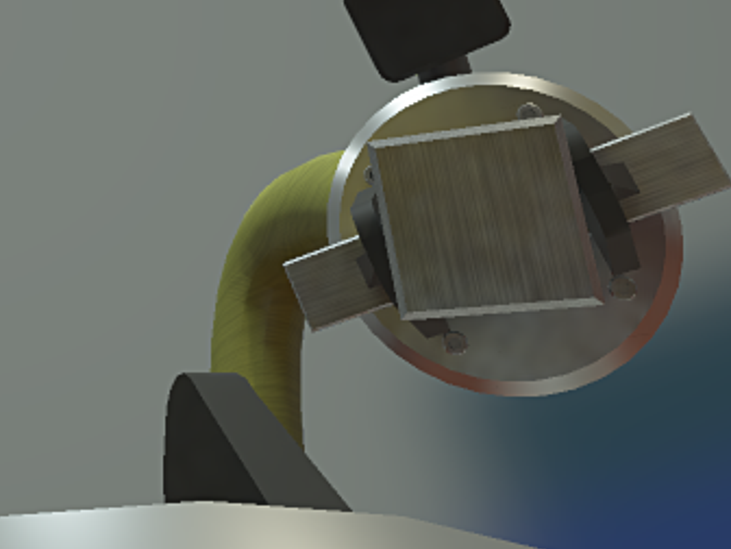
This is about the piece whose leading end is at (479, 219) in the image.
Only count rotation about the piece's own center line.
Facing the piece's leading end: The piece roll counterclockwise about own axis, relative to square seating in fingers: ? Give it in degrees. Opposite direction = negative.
-14
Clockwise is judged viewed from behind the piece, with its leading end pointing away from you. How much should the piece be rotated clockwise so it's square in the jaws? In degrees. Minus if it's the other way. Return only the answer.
14
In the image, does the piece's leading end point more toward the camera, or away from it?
toward
